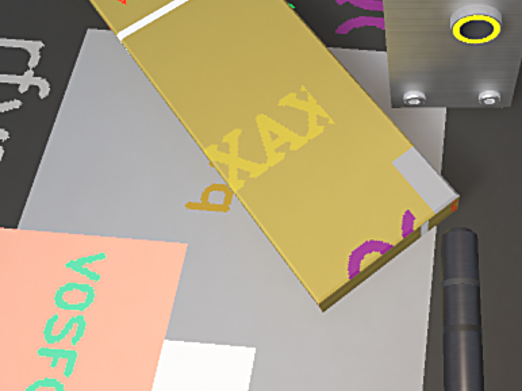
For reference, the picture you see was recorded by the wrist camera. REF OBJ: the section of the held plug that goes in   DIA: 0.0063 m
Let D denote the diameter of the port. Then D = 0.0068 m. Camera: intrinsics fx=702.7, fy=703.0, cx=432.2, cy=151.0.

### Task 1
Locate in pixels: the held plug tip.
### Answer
(459, 231)

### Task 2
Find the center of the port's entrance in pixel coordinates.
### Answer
(476, 29)

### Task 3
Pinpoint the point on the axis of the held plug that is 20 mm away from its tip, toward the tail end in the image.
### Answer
(462, 350)

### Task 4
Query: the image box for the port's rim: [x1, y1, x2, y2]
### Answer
[458, 19, 494, 39]

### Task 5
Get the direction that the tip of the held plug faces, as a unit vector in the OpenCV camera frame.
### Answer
[-0.02, -0.90, 0.43]

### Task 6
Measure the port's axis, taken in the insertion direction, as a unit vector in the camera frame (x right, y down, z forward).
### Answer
[-0.02, -0.90, 0.43]

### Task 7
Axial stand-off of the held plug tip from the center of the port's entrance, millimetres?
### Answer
40 mm

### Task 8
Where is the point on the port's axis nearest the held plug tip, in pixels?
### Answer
(486, 224)

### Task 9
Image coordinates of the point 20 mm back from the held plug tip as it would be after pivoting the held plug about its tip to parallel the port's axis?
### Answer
(462, 350)

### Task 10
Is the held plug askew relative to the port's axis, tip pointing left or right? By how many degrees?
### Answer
0°

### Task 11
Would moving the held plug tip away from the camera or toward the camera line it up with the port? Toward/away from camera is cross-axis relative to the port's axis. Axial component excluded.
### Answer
toward

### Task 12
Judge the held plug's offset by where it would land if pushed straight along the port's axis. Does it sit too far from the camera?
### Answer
Yes.

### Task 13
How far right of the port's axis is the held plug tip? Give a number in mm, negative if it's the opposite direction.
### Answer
-5

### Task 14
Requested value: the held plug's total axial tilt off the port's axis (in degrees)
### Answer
0°

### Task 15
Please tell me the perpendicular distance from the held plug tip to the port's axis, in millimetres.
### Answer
6 mm
